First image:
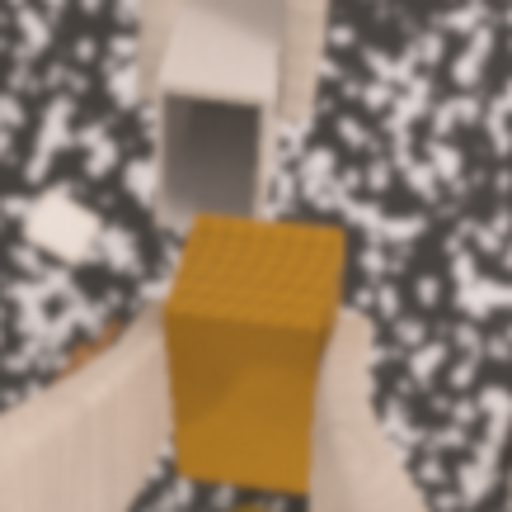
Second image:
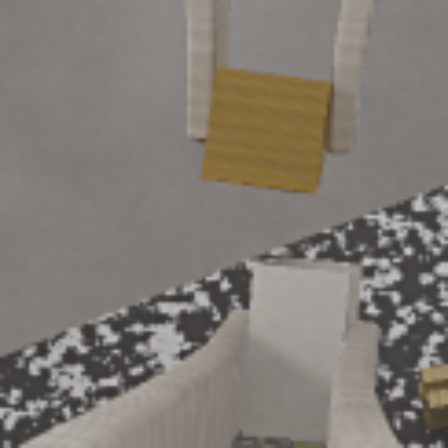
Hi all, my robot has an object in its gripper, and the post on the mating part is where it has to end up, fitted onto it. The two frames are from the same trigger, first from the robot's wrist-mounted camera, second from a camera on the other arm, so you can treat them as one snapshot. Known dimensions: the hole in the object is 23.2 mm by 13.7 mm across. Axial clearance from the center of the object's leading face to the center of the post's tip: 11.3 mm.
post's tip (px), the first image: (209, 164)
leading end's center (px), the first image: (271, 306)
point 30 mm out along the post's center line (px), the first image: (159, 360)
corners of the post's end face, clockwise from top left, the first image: (156, 81), (270, 97), (257, 241), (154, 225)
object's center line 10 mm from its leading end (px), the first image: (254, 367)
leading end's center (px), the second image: (265, 181)
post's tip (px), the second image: (311, 264)
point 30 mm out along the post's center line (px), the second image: (332, 57)
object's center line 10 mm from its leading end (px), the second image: (274, 117)
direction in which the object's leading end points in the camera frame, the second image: [-0.15, 0.98, 0.11]
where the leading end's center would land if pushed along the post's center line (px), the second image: (258, 254)
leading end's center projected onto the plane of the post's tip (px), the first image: (283, 238)
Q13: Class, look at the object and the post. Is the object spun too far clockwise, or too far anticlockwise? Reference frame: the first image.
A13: anticlockwise
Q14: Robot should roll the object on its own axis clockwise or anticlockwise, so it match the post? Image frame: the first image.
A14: clockwise
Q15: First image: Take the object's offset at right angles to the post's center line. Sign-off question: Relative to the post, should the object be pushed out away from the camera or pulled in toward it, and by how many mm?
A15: In toward the camera, 9 mm
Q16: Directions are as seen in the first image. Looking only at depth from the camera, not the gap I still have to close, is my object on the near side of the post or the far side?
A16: It's on the far side.
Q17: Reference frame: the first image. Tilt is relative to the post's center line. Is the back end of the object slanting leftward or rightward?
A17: It slants leftward.
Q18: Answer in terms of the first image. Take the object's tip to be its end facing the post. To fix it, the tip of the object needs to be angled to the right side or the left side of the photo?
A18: It needs to be angled to the left side.
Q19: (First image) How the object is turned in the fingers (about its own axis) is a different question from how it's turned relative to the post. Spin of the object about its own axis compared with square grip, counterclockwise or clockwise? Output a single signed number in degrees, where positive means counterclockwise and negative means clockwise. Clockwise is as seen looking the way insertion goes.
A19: -0.1
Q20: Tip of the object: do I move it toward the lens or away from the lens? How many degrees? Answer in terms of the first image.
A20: Toward the lens, 3.7°
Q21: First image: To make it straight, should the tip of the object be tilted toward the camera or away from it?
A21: The tip should be tilted 3.7° toward the camera.
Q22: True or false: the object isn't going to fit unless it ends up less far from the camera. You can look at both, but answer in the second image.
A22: True
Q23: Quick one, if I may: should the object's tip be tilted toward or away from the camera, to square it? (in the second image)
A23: Toward
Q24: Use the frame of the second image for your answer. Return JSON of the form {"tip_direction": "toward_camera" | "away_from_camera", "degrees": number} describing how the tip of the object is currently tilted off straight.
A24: {"tip_direction": "away_from_camera", "degrees": 4.4}
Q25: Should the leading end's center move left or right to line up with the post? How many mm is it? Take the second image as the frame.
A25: 8 mm right
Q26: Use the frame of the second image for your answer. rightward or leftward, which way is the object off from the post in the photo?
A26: leftward
